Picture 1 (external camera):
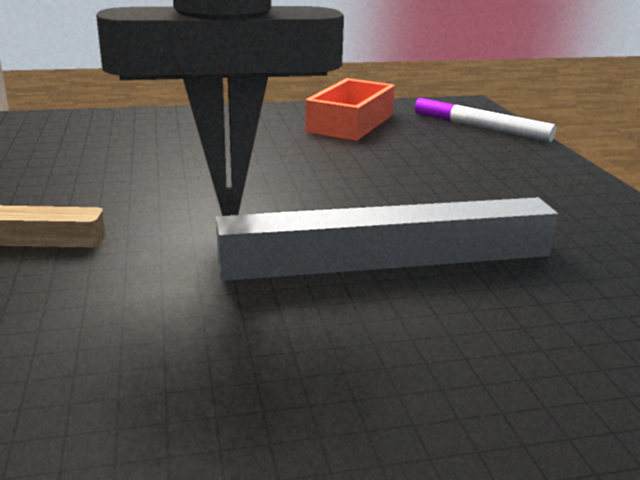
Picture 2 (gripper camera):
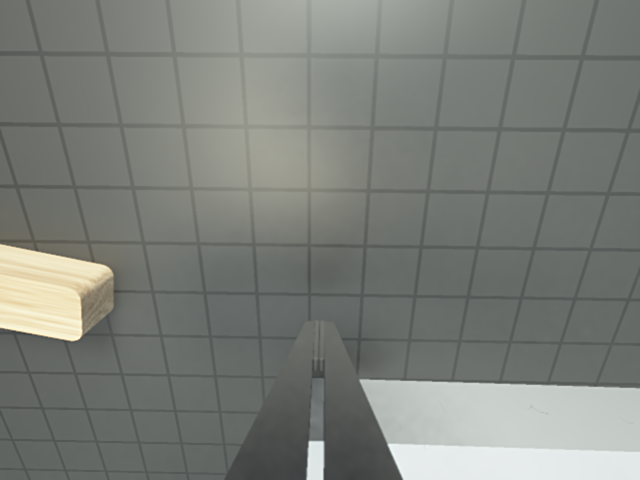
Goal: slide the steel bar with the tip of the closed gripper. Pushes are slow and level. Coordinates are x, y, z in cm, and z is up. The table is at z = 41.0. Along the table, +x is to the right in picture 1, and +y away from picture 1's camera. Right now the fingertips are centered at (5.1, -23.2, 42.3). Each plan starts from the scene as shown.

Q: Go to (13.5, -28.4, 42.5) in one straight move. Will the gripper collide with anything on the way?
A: Yes.

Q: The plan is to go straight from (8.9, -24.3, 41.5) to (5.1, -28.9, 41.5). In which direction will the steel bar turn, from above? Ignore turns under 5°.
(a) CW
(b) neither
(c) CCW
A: c

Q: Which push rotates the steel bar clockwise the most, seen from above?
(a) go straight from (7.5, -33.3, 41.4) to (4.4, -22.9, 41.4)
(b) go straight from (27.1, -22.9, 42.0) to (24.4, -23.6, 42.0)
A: (a)

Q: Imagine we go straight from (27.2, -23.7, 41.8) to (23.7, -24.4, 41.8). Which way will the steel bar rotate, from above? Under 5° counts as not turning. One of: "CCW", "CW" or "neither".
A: neither
